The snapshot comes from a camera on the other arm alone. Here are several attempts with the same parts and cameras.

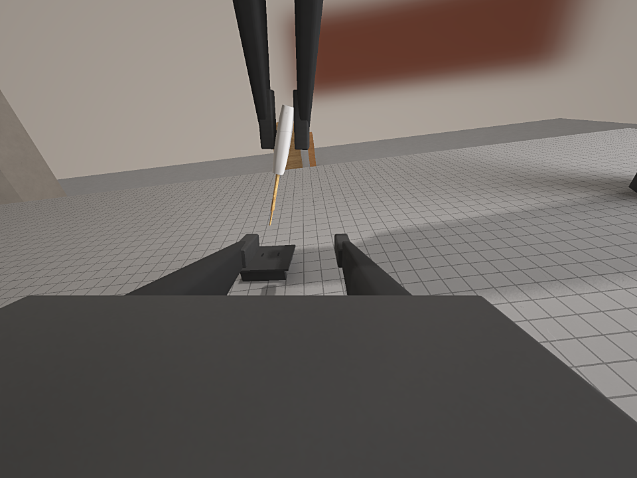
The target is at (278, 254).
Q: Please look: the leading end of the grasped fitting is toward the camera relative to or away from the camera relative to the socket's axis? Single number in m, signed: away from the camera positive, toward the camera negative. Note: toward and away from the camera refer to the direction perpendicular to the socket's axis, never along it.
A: -0.0010
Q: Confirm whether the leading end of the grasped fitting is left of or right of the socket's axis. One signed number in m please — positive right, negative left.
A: -0.0010
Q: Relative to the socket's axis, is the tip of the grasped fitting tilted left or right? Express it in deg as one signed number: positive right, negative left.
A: -19
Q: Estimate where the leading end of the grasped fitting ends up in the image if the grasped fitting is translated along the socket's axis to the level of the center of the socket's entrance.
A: (277, 255)

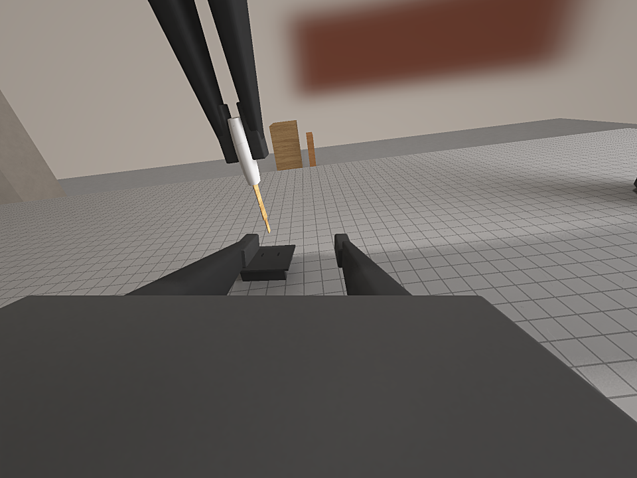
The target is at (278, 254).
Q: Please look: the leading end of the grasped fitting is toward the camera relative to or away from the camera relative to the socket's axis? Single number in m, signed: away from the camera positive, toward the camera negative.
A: 0.0009
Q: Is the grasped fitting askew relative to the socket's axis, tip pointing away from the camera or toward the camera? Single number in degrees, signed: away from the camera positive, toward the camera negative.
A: 2
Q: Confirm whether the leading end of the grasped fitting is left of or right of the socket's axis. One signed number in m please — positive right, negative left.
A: -0.0025
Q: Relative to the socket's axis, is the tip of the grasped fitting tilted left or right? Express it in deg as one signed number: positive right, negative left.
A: 3
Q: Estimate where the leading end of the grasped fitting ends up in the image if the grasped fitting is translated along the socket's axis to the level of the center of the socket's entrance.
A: (274, 254)

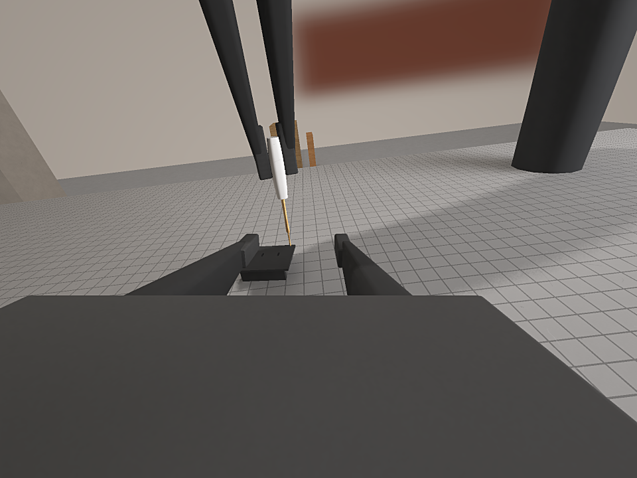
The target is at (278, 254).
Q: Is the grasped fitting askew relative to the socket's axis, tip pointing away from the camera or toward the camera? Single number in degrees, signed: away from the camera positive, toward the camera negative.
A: -1
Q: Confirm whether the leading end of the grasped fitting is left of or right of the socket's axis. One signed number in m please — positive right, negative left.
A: 0.0092
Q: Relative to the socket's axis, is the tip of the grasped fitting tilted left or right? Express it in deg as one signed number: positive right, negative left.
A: -1
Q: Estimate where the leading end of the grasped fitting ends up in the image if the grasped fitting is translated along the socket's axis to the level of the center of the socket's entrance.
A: (291, 251)

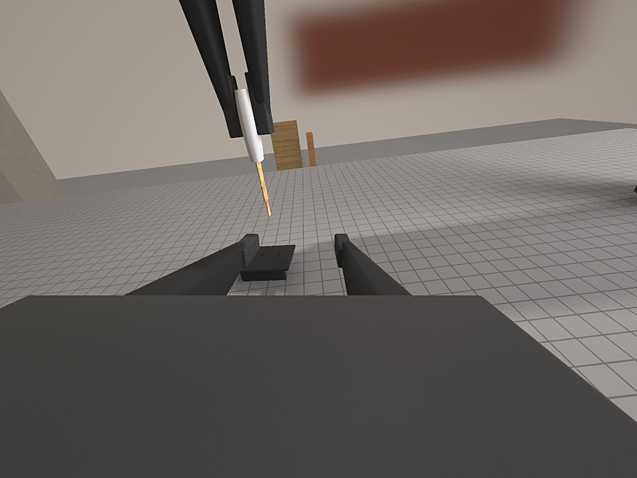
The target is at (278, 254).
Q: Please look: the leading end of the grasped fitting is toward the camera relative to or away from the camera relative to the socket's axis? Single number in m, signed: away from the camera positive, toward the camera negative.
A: 0.0000
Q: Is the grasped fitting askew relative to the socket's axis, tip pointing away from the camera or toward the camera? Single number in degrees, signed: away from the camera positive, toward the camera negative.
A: 0
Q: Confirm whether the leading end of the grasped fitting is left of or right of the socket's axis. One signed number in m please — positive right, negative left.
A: 0.0000
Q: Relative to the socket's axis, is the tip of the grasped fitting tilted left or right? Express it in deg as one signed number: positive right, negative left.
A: 0
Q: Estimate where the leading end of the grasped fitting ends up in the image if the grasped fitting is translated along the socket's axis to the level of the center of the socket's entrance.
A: (278, 254)

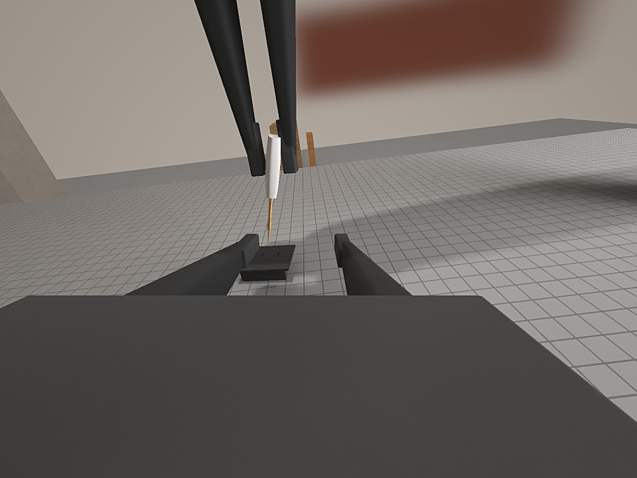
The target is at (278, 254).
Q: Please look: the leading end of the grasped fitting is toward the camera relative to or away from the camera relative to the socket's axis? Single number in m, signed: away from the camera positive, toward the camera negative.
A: 0.0053
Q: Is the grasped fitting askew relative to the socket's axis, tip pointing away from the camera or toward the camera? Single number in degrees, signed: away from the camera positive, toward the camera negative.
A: 8
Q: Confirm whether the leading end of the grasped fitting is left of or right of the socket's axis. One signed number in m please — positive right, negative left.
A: -0.0048
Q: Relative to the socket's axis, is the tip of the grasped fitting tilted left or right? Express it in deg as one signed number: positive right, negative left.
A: -14
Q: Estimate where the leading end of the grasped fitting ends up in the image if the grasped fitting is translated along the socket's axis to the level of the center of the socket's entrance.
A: (270, 251)

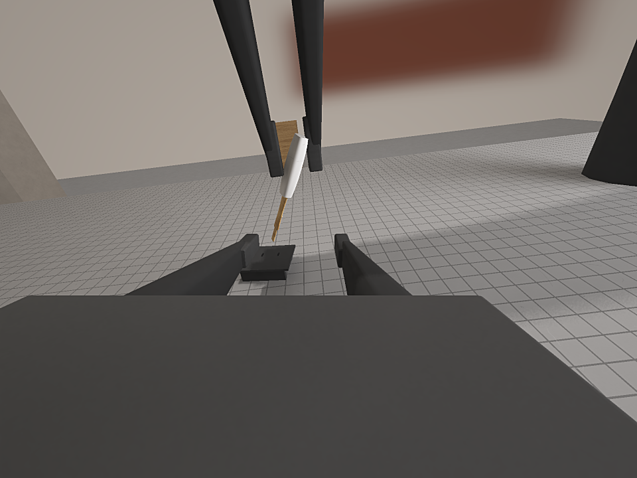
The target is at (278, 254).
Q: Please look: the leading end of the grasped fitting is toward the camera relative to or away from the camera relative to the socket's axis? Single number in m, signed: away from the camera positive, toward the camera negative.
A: 0.0005
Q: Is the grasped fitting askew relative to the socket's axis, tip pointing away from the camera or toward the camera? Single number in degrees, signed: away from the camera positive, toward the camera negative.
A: 8
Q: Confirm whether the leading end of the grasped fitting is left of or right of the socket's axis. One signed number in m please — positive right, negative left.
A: -0.0016
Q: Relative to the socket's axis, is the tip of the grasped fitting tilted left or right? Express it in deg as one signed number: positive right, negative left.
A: -23
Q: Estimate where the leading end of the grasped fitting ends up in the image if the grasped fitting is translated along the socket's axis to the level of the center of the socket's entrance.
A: (275, 254)

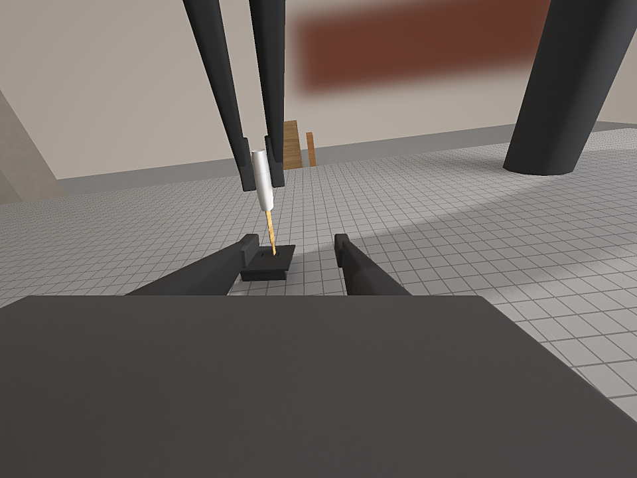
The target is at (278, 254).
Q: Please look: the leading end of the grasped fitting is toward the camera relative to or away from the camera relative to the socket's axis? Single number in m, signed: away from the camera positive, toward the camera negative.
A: 0.0011
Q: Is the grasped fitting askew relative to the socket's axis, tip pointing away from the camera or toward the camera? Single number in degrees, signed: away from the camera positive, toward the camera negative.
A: 1
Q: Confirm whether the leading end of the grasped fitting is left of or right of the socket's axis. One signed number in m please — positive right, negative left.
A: -0.0025
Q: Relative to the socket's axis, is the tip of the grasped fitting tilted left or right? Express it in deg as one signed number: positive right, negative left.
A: -3
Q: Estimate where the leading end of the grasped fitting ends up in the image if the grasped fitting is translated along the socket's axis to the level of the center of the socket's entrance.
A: (274, 254)

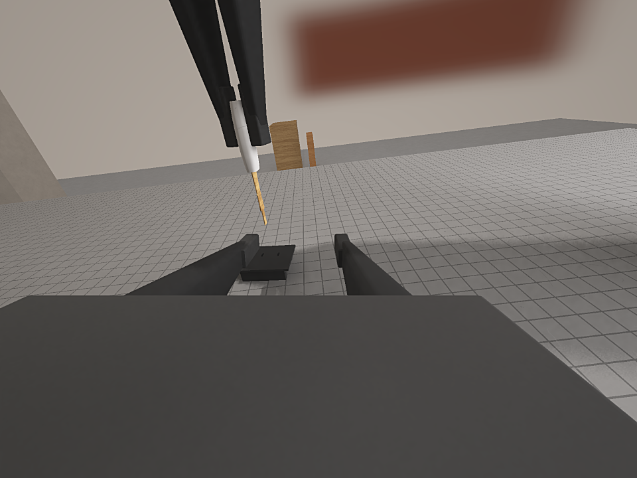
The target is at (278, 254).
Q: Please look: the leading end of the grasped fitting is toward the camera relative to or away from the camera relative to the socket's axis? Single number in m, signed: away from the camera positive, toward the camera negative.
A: -0.0019
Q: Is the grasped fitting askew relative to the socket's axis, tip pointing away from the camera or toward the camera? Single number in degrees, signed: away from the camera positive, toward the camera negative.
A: 0
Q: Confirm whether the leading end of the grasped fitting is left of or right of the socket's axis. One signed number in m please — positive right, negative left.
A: -0.0036
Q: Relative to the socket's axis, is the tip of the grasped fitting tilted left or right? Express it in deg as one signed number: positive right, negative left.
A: 0
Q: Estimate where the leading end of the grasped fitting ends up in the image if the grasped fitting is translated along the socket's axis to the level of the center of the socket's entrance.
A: (273, 256)
